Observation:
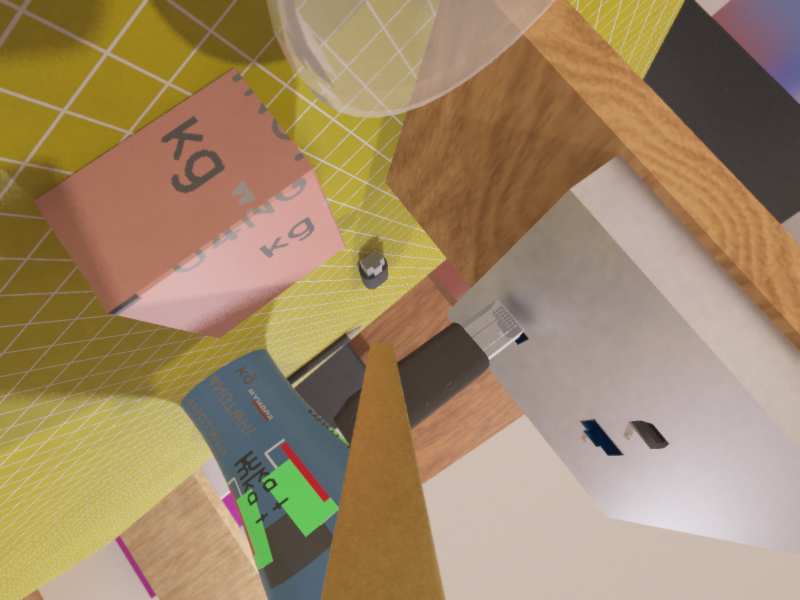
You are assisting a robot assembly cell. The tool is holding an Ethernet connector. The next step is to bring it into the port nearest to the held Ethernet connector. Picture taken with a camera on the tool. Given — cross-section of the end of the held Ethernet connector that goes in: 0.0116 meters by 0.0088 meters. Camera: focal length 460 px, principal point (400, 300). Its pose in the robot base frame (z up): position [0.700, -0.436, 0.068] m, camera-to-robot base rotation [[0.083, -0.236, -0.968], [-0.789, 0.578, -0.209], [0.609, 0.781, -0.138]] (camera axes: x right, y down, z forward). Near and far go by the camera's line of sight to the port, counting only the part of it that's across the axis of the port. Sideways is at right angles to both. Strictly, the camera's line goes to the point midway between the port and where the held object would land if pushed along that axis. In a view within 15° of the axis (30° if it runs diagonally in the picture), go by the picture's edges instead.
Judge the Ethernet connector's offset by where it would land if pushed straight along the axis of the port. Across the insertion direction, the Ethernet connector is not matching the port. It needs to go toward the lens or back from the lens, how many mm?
Back from the lens, 7.1 mm.
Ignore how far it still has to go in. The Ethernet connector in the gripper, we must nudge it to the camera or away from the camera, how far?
Away from the camera, 7.1 mm.
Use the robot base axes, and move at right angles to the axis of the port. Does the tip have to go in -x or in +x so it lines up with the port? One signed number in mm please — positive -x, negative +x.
+6.9
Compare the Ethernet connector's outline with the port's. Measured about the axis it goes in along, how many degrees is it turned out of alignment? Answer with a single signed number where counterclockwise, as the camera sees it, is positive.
+11 degrees
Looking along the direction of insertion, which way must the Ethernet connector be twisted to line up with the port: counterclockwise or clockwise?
clockwise
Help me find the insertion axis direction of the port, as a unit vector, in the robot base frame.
[-0.15, -0.99, 0.00]
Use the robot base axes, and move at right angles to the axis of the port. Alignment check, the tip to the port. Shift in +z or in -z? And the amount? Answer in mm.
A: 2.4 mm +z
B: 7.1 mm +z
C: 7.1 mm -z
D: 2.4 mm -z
A
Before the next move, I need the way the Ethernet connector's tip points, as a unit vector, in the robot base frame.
[-0.10, -0.99, 0.03]
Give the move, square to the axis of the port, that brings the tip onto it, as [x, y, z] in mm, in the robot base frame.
[-6.9, 1.0, 2.4]
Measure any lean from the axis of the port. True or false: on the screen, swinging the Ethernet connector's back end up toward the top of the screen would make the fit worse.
True
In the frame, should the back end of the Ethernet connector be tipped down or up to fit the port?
down
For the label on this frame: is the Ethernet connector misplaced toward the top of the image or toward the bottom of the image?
Top
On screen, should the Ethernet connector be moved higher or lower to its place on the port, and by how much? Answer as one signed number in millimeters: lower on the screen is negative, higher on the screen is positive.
-2.1 mm
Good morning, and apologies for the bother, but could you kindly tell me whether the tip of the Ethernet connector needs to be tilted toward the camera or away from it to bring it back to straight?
Away
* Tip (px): (508, 317)
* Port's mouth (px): (510, 325)
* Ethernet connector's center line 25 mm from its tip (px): (442, 367)
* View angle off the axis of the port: 61°
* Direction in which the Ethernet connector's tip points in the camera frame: [0.79, -0.53, 0.30]
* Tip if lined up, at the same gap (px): (504, 330)
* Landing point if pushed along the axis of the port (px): (514, 312)
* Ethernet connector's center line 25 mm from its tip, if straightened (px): (445, 368)
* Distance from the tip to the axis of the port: 7.4 mm
